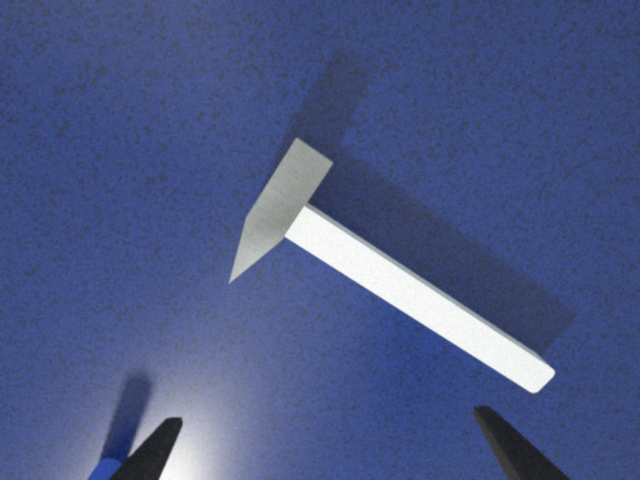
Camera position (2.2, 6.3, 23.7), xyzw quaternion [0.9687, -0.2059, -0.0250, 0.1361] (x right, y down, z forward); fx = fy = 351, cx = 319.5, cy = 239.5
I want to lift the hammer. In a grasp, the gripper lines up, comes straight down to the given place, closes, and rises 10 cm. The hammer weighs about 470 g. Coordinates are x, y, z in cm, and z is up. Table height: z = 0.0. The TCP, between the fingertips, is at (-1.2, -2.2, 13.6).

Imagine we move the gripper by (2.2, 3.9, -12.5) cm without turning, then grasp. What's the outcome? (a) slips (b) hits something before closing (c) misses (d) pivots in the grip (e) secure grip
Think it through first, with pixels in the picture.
Open fingertips: (251, 218) and (405, 212)
Their height above the table: 1.2 cm
Way in: a finger hits the hammer at (247, 225).
Answer: b

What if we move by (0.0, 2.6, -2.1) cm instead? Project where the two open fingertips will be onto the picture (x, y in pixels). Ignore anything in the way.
(168, 328) and (430, 318)

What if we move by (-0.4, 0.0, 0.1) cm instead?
(172, 426) and (464, 415)

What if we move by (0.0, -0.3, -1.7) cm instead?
(202, 394) and (457, 385)

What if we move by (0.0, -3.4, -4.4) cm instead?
(250, 404) and (455, 397)
